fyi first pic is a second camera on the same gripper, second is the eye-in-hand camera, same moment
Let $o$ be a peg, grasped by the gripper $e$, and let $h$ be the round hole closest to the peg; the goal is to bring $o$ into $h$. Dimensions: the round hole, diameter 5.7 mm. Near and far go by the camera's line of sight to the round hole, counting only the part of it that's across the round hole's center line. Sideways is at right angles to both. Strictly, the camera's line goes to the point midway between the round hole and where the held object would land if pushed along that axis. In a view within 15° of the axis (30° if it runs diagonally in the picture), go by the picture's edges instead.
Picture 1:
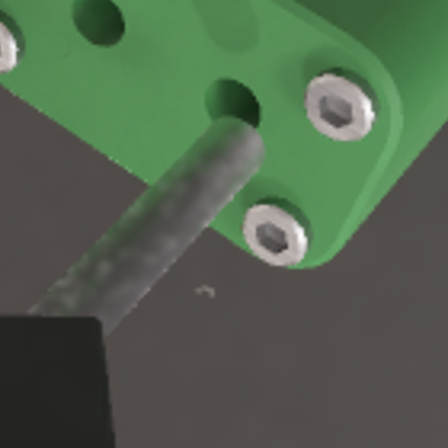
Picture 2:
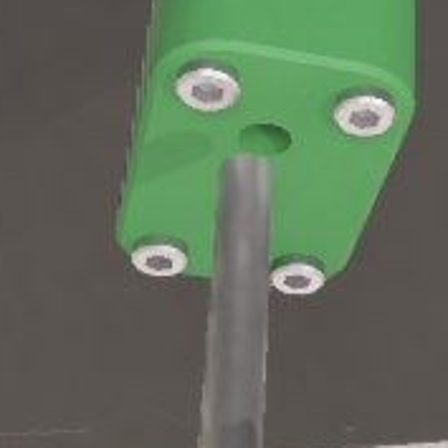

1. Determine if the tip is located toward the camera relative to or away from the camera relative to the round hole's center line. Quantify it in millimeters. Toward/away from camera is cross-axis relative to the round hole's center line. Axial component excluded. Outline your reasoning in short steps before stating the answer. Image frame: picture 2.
Picture 2: tip at (246, 169), round hole at (264, 139)
Picture 1: tip at (236, 144), round hole at (232, 106)
Let g be the gap along the axis, d the offset away from picture 2's camera, and s the offset to the right in picture 2
s ≈ -1.6 mm
In picture 2 it looks 3.1 mm out along the axis: 0.8 g + 0.6 d = 3.1
In picture 1 it looks 2.5 mm across the axis (down is positive): -0.91 d + 0.41 s = 2.5
Solving: g = 6.5 mm, d = -3.5 mm
Answer: toward, 3.5 mm
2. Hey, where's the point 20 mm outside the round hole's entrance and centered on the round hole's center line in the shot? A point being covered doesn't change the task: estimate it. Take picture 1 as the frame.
(117, 219)
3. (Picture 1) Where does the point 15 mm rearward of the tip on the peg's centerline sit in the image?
(148, 238)
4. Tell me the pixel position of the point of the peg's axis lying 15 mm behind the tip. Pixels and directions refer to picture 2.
(238, 301)
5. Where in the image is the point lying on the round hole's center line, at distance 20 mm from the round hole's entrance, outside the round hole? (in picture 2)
(249, 308)
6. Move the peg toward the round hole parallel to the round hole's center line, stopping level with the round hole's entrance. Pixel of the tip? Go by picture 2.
(251, 118)
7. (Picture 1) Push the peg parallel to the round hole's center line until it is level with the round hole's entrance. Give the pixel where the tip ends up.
(270, 110)
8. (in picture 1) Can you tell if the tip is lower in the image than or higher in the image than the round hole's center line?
lower
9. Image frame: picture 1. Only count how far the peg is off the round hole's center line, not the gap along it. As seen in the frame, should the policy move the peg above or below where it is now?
Above
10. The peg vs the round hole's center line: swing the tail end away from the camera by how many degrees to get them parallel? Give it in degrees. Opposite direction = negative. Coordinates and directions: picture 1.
-2
